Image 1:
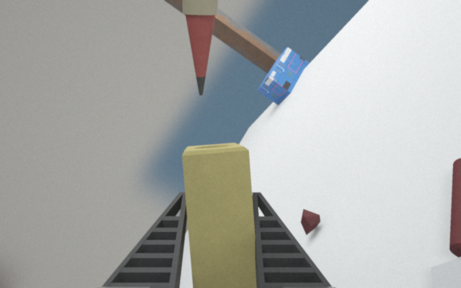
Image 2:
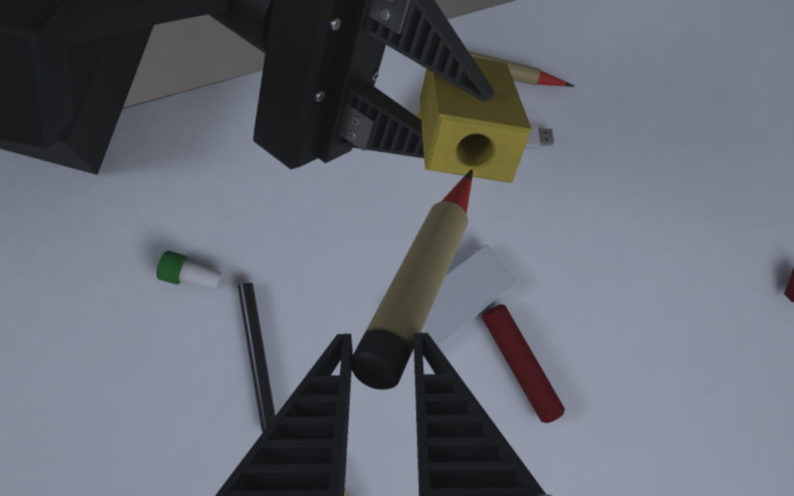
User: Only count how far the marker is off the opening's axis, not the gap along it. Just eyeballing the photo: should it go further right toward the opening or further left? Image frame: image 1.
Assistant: It should go further right.

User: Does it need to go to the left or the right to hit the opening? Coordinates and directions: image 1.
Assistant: right

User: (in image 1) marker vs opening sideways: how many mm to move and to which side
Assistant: 3.5 mm, right

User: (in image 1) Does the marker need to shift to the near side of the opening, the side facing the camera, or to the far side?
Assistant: far

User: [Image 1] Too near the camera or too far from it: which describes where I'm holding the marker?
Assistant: Too near the camera.

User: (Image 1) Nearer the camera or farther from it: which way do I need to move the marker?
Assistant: Farther from it.

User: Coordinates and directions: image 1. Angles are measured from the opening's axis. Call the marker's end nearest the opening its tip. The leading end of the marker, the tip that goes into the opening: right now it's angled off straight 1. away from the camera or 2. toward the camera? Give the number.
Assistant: 1

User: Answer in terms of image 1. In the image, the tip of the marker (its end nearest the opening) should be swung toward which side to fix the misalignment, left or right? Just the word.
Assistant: right
